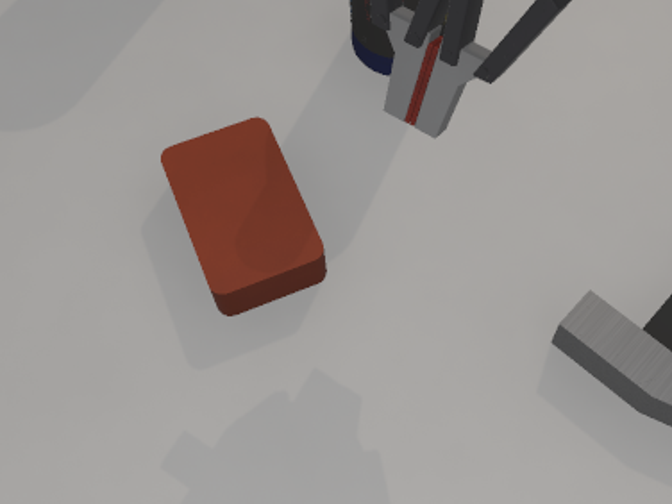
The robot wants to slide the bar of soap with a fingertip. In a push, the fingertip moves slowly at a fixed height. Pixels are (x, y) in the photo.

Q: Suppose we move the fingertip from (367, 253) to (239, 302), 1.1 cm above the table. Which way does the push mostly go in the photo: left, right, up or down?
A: left

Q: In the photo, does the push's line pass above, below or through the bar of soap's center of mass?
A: Below it

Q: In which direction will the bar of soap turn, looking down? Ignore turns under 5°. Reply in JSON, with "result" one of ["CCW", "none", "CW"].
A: {"result": "CW"}
